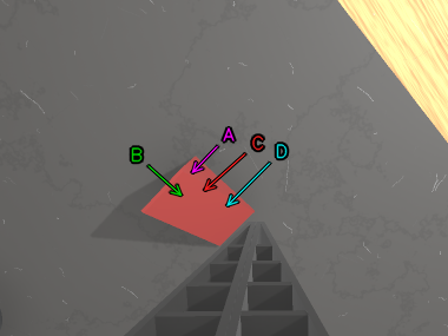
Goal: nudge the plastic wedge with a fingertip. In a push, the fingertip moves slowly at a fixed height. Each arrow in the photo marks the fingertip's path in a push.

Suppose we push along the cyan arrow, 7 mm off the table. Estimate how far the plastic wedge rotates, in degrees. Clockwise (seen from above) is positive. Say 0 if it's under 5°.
20
